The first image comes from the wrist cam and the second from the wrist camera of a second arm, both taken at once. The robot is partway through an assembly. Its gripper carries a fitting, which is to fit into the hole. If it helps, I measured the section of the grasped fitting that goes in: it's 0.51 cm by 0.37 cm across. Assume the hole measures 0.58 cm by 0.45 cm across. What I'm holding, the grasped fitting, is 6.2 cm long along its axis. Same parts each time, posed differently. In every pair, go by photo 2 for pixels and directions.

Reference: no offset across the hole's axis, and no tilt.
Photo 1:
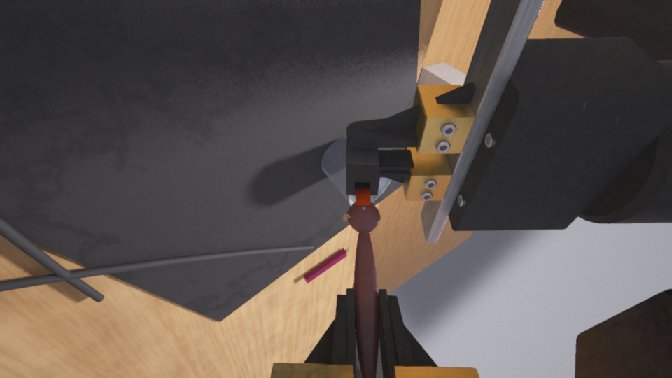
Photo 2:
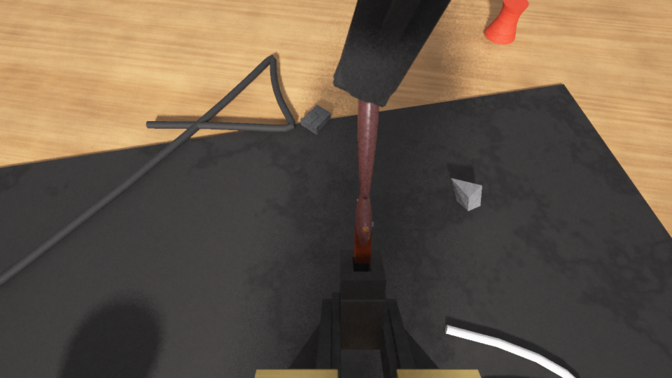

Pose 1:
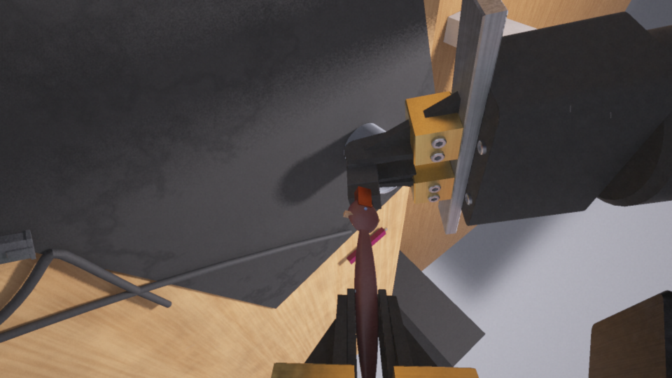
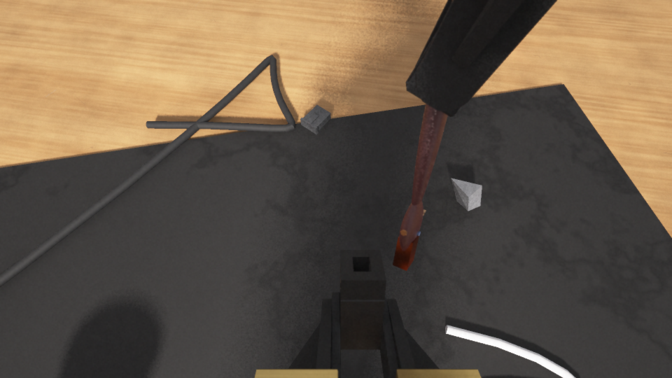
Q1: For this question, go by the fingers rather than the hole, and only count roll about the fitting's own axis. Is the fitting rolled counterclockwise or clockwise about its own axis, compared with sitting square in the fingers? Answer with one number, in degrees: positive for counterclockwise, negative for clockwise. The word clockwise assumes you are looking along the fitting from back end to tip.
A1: -20

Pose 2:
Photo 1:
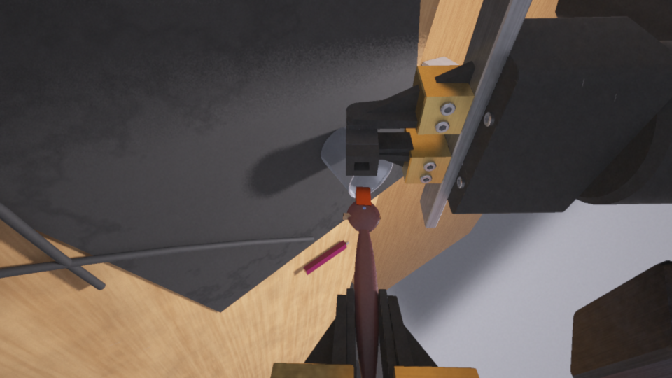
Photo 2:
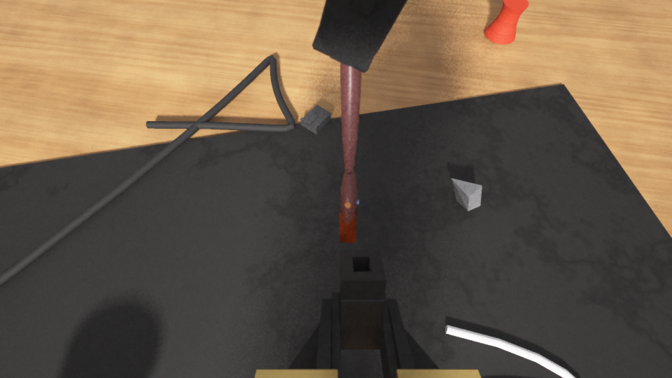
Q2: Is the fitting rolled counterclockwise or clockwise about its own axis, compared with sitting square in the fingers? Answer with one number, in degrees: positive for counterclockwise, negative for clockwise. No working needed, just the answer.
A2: -4
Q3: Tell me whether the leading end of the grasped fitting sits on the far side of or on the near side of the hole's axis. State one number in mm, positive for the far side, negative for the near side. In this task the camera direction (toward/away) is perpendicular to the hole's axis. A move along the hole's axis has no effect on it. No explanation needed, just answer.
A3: -0.5

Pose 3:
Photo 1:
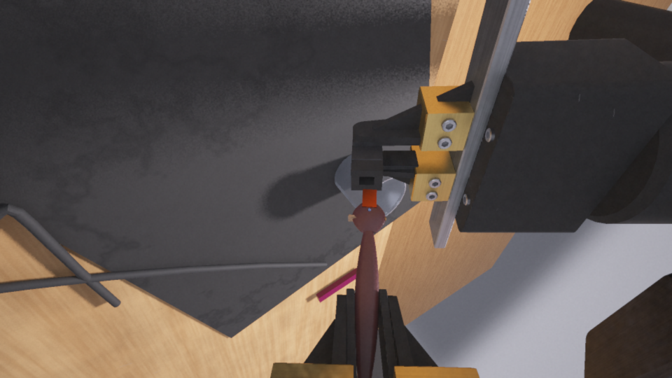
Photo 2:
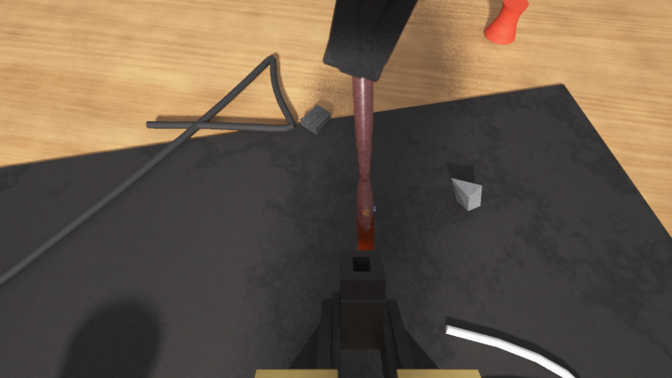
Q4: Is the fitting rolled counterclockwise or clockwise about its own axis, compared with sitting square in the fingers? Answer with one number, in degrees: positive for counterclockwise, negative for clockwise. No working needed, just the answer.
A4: 0
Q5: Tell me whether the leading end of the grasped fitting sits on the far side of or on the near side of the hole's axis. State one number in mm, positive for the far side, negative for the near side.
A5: -1.0
